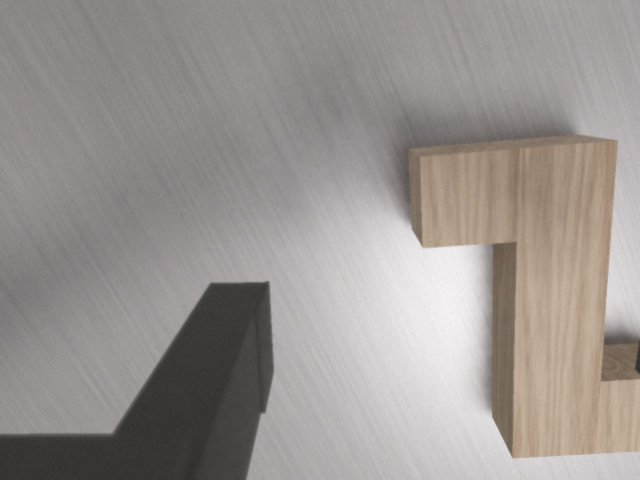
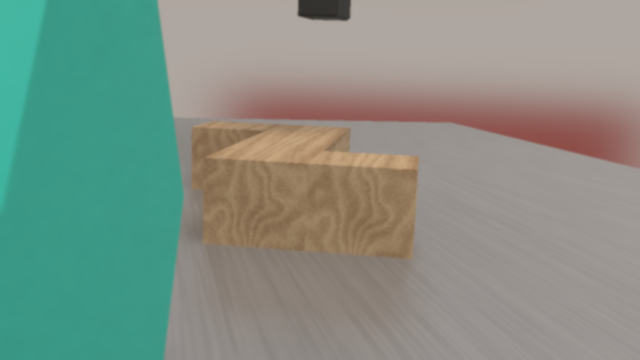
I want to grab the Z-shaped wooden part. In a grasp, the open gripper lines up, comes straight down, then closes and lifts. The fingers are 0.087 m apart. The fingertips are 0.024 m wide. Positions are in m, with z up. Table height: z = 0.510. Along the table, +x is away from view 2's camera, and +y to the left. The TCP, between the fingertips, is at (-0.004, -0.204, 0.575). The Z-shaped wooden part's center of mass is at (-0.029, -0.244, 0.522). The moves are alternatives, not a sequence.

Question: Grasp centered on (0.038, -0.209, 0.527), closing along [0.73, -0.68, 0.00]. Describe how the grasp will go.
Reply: A finger catches its edge, and pushes it aside.

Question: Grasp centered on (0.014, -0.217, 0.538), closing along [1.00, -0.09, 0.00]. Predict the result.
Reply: The fingers miss it, and close on air.

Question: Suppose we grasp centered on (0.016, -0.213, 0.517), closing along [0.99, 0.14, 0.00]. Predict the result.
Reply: A finger hits the Z-shaped wooden part on the way in.

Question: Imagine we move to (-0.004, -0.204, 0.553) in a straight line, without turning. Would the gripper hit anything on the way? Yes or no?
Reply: No

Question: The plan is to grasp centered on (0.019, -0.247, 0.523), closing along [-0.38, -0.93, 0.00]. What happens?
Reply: It's held firmly, and lifts cleanly.

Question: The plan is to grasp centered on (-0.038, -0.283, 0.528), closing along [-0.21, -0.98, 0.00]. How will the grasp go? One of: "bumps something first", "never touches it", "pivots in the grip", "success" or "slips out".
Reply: bumps something first

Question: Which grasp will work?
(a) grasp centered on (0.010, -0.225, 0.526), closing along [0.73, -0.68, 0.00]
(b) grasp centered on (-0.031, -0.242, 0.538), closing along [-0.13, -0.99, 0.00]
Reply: (a)

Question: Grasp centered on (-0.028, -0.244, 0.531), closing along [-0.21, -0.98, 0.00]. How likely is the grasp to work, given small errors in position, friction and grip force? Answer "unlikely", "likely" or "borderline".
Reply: borderline
